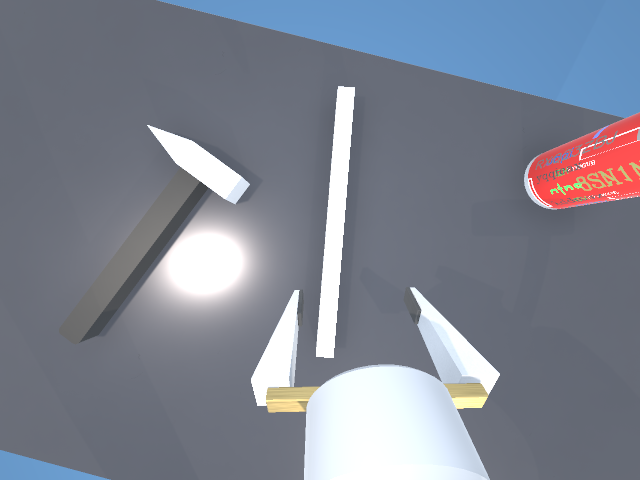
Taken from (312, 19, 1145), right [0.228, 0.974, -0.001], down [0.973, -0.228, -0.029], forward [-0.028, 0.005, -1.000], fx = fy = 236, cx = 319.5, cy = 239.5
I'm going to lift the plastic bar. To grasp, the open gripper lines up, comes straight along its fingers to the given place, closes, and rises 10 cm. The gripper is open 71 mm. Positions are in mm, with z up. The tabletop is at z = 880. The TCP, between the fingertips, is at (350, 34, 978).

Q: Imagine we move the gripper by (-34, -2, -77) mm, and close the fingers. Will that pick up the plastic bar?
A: Yes.

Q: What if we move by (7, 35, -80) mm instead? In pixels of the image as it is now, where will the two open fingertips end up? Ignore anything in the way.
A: (343, 278) and (411, 276)
